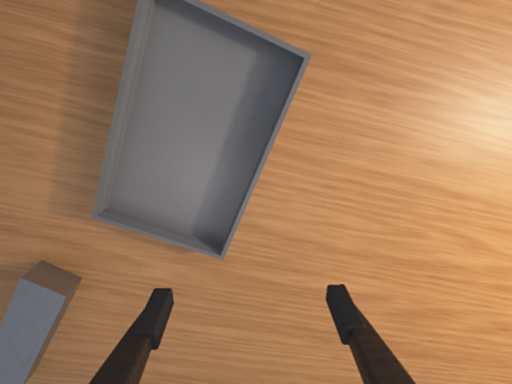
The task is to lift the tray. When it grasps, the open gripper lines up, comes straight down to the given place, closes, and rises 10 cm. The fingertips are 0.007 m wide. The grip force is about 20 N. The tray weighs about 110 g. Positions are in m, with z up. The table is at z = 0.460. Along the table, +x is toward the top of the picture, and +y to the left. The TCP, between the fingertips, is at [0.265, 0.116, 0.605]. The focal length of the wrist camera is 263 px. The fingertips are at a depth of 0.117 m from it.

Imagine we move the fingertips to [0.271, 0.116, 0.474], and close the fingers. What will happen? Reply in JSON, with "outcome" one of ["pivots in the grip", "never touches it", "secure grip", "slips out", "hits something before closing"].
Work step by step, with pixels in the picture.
Open fingertips: [211, 184] and [286, 183]
Their height above the table: 0.014 m
Way in: clear.
The fingers overlap it by 0.009 m from their tips.
Width at the pads: 0.006 m
Once gripped, the pads press on it head-on.
Weight: about 110 g
Center of mass: [194, 140], 0.063 m horizontally from the middle of where it's gripped
The pads can hold that.
Answer: {"outcome": "secure grip"}

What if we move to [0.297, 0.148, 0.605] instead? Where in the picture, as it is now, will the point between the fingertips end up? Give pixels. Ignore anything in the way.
[170, 232]

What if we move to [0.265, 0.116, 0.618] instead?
[250, 316]

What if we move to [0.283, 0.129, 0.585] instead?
[222, 235]

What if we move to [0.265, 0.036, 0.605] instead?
[426, 290]

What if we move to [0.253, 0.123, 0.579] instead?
[236, 277]

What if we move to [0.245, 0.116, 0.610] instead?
[250, 336]

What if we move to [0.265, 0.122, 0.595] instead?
[237, 278]
